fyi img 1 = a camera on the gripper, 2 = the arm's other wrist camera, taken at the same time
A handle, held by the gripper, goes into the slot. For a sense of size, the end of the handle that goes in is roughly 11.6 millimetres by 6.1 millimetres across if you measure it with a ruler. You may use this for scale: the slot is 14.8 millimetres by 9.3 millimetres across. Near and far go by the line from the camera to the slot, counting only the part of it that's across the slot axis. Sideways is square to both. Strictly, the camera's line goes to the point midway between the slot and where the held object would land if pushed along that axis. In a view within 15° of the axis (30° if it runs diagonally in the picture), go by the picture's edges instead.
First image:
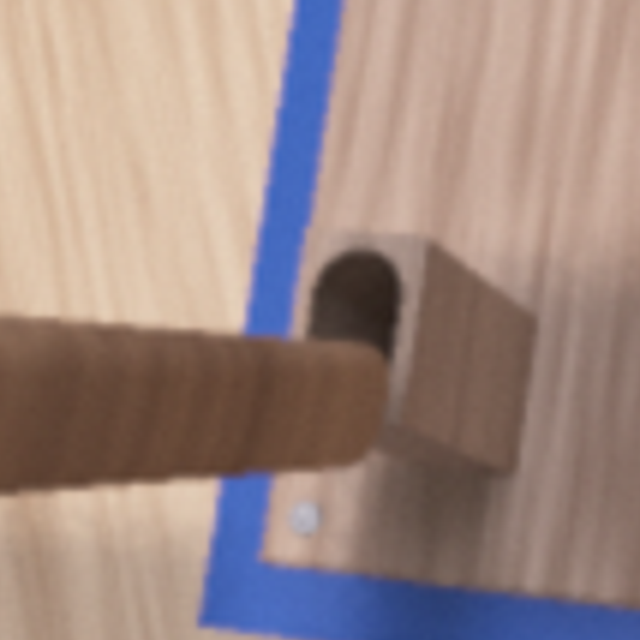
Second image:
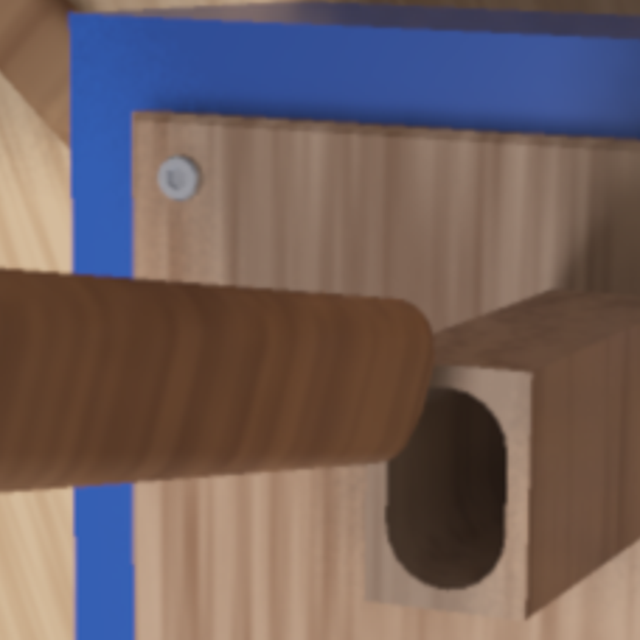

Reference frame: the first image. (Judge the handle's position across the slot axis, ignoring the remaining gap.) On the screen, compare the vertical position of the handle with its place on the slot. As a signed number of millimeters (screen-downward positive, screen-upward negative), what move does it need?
-6.2 mm
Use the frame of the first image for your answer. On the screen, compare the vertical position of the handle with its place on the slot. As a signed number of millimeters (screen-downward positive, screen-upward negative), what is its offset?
+6.2 mm
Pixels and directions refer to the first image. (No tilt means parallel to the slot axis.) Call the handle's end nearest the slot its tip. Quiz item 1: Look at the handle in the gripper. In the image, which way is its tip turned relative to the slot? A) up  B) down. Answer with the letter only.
A
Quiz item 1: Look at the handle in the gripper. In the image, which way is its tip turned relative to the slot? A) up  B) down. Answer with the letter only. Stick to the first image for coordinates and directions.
A
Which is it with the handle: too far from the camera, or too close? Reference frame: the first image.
Too close to the camera, 5.4 mm.
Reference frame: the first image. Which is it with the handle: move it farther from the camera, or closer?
Move it farther from the camera, 5.4 mm.
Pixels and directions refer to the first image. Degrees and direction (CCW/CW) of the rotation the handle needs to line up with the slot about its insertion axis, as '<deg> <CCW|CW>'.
11 CCW
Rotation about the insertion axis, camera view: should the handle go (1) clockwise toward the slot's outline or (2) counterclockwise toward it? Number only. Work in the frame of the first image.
2
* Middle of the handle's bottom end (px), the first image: x=366, y=406
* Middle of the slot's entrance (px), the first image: x=352, y=324
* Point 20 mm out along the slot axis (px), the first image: x=265, y=275
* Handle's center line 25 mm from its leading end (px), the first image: x=246, y=405
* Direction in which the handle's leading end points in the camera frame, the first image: [0.31, 0.00, 0.95]
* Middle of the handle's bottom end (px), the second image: x=404, y=381
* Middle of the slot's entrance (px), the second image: x=446, y=489
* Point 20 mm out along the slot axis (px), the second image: x=324, y=553
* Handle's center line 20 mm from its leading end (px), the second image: x=281, y=381
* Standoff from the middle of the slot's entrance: 0.9 mm
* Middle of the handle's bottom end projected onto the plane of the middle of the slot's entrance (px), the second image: x=409, y=378
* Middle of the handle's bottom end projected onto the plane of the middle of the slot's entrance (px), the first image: x=370, y=407
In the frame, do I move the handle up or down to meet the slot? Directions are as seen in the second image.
down
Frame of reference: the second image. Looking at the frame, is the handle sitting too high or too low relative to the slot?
Too high
